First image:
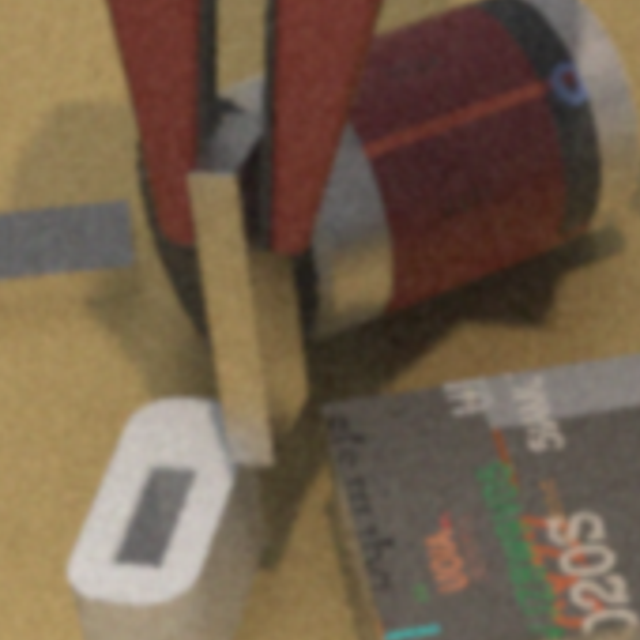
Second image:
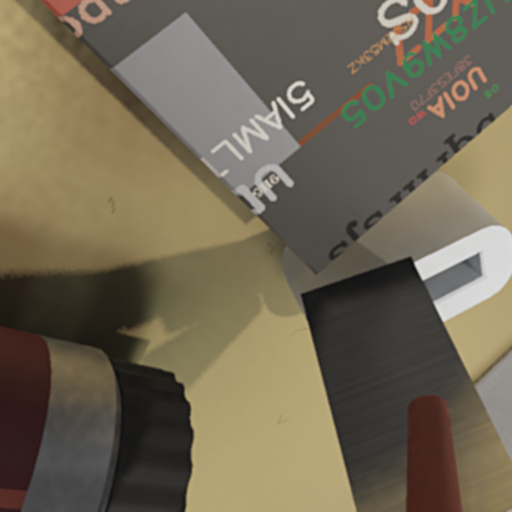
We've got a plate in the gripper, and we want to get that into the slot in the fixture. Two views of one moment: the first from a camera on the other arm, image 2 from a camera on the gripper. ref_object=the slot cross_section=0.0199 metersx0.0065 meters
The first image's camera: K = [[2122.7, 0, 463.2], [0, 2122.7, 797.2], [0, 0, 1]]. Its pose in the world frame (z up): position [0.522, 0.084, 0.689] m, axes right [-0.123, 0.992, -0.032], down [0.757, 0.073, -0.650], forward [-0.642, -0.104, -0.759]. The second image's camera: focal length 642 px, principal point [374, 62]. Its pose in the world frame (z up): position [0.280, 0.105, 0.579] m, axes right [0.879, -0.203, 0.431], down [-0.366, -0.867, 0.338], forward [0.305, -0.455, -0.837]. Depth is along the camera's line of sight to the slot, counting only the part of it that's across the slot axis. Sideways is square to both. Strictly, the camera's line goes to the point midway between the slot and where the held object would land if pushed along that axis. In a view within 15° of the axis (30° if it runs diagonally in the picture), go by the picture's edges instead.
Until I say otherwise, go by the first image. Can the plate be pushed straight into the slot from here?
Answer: Not yet. Tilt the plate's tail end 10 degrees to the near side, pivoting on its tip. Shift the plate 17.2 mm left and 10.6 mm to the near side. Then slide it straight in.
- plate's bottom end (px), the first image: [269, 429]
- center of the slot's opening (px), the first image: [155, 513]
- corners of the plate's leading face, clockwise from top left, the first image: [266, 393], [307, 395], [273, 466], [230, 464]
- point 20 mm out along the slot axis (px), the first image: [133, 396]
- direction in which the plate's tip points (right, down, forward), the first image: [0.06, 0.77, 0.64]
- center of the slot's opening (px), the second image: [438, 287]
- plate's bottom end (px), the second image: [359, 286]
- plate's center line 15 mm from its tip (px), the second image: [386, 359]
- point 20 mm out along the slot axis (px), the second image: [501, 365]
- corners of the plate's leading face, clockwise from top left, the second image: [300, 292], [410, 255], [414, 279], [307, 317]
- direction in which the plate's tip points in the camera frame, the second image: [-0.29, -0.43, 0.85]
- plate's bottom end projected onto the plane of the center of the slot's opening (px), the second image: [352, 275]
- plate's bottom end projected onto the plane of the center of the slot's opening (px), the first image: [271, 445]
